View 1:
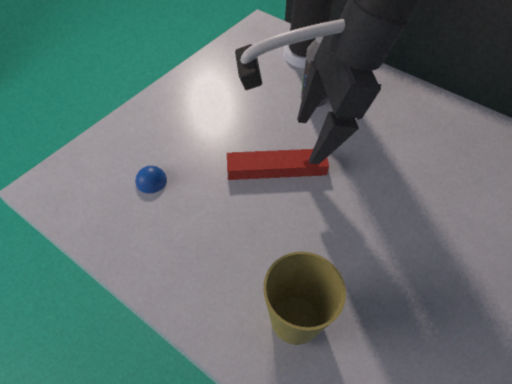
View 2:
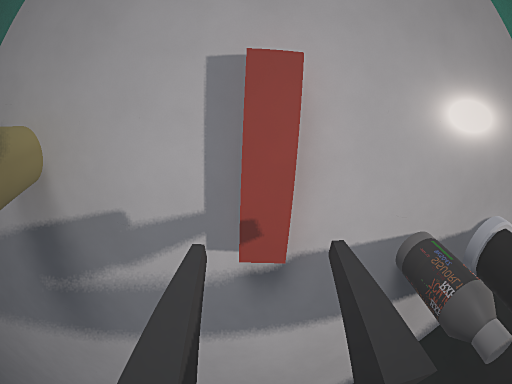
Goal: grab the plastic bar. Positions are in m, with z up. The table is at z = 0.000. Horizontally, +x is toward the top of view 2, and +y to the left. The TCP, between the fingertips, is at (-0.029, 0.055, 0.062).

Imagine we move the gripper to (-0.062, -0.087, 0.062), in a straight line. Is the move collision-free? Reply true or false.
false

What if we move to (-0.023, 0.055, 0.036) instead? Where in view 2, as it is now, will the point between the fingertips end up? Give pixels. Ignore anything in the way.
(265, 222)

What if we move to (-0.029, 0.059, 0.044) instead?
(261, 235)

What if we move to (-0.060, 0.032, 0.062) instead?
(300, 286)
